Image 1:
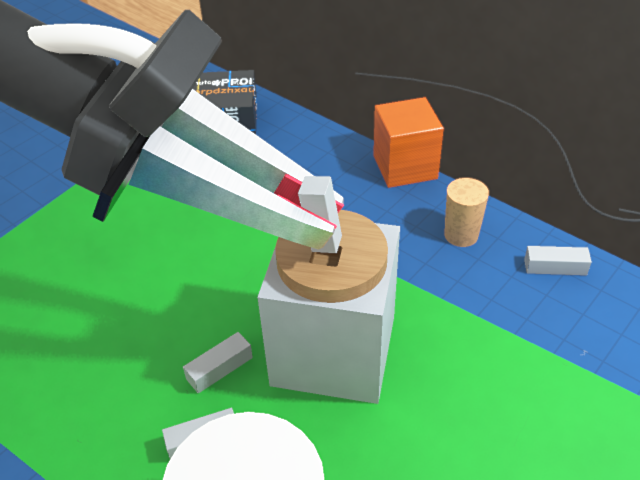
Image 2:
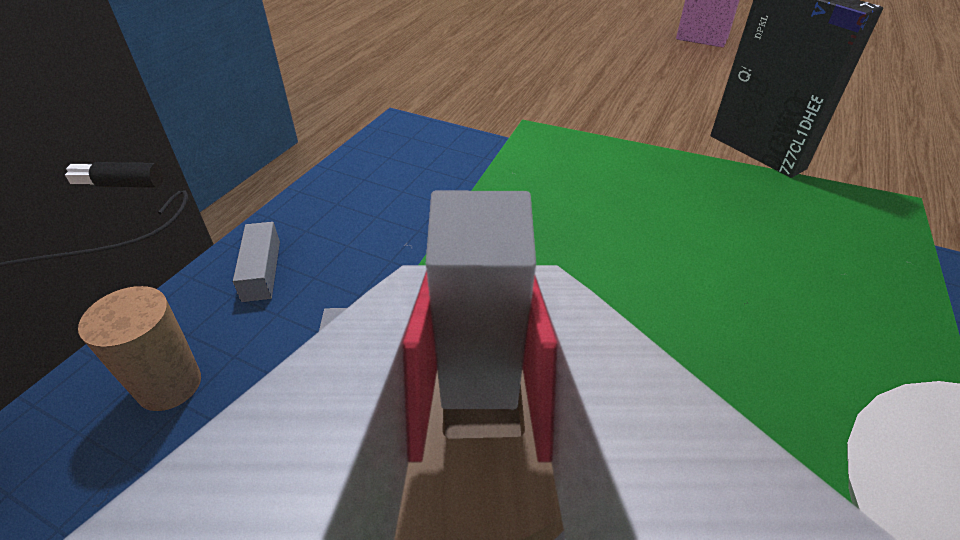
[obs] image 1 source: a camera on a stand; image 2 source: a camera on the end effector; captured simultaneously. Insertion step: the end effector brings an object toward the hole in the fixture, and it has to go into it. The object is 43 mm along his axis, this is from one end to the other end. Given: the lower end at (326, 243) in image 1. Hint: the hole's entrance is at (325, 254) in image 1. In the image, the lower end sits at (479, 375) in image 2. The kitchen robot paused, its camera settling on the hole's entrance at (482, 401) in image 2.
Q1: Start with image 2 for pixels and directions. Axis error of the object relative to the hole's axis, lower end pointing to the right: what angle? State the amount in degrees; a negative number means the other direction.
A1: -0.4
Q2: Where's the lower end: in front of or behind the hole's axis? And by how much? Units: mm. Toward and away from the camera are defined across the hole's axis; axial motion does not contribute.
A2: Behind, 0.5 mm
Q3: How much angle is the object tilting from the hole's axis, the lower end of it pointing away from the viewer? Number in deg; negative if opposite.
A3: 7.4
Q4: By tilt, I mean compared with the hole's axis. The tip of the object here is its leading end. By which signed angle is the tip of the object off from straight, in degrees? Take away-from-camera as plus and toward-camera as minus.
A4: +7.4°
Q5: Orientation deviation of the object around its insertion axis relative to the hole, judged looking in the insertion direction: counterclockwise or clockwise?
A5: clockwise
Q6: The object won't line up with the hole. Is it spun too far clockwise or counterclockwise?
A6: It's spun 1.6° too far clockwise.
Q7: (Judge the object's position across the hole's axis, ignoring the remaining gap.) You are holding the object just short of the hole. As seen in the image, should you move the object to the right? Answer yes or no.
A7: Yes
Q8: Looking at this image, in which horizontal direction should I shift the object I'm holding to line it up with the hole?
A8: To the right.
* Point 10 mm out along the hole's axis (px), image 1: (325, 242)
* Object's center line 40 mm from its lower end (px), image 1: (315, 189)
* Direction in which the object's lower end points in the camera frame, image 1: [0.15, 0.71, 0.69]
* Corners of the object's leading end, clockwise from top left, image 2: (444, 343), (514, 343), (517, 409), (440, 409)
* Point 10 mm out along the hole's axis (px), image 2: (483, 373)
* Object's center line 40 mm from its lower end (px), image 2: (480, 241)
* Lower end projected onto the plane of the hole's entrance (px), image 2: (479, 399)
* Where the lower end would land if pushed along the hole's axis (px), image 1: (327, 253)
